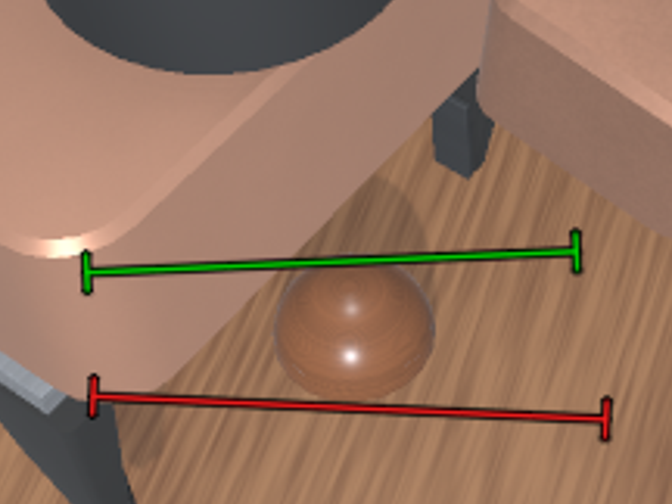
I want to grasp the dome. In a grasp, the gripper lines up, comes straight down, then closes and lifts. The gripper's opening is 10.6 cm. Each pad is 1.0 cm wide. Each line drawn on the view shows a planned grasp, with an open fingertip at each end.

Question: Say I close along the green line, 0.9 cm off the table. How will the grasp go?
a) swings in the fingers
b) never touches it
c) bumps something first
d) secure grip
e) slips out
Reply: e
